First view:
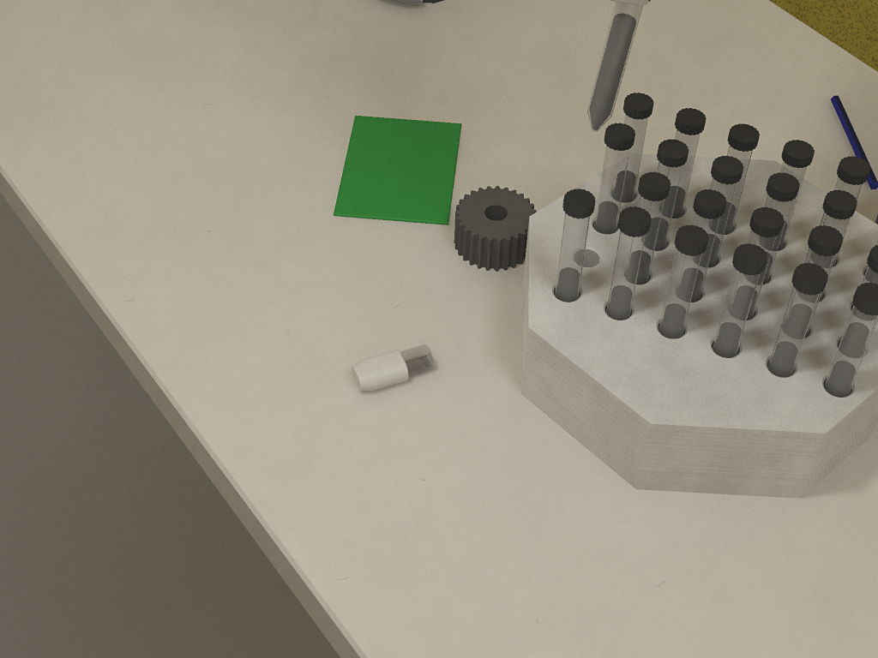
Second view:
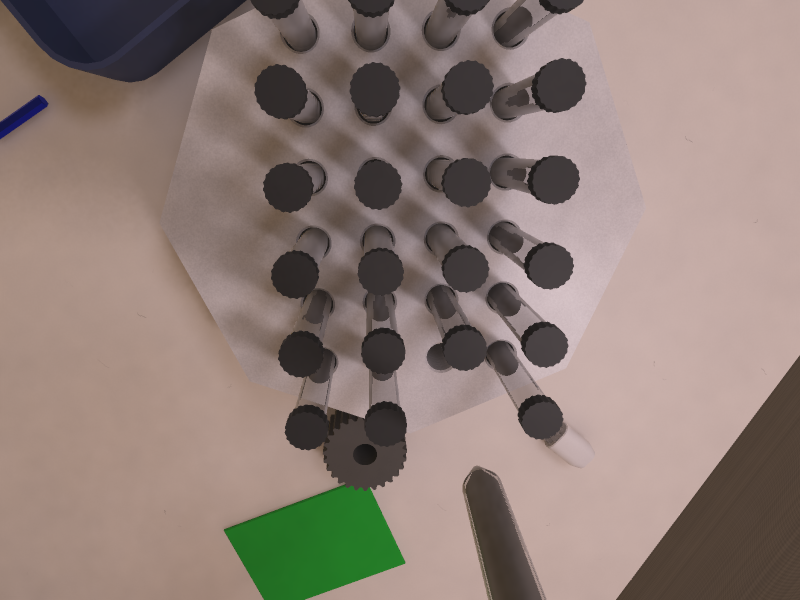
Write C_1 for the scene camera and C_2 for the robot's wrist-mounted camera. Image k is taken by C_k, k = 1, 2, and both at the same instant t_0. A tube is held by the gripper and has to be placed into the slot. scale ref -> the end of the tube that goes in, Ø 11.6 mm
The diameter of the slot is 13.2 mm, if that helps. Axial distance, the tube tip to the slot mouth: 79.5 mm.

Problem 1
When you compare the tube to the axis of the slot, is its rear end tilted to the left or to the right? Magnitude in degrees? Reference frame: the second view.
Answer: Left, 0.7°
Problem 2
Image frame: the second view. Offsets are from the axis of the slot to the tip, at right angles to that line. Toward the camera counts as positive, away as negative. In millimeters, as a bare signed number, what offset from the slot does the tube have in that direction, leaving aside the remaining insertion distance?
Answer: -4.9
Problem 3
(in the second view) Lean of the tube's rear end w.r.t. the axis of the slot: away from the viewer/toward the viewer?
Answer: Toward
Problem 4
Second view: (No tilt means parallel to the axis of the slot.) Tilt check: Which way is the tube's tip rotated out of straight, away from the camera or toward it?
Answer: The tip is rotated 6.1° away from the camera.
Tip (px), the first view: (594, 130)
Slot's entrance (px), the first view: (587, 257)
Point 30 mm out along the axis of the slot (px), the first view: (593, 212)
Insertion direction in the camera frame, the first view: [-0.02, 0.68, 0.74]
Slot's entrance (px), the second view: (441, 357)
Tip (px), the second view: (476, 469)
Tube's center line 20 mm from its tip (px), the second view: (488, 506)
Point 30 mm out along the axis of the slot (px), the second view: (451, 386)
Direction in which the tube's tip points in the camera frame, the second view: [0.00, -0.17, 0.98]
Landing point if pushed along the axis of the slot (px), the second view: (442, 367)
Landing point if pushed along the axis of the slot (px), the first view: (577, 254)
